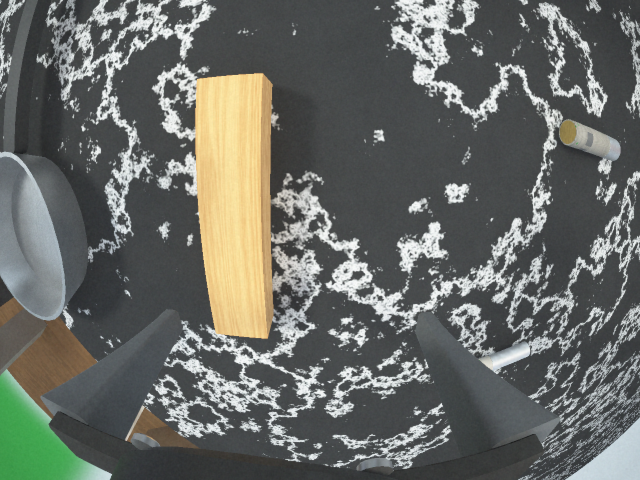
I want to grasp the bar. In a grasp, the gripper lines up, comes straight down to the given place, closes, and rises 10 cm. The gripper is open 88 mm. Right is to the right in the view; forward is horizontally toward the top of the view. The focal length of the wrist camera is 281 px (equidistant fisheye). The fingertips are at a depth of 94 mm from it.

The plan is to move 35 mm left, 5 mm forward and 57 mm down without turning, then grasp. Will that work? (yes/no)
yes

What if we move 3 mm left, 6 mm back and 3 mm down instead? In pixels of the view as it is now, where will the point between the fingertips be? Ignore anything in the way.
(288, 334)

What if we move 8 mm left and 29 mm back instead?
(277, 380)

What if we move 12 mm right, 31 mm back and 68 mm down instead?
(326, 298)

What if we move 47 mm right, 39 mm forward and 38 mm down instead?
(408, 195)

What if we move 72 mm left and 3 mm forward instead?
(122, 306)

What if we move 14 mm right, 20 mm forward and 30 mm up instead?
(340, 338)

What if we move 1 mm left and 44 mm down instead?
(299, 271)
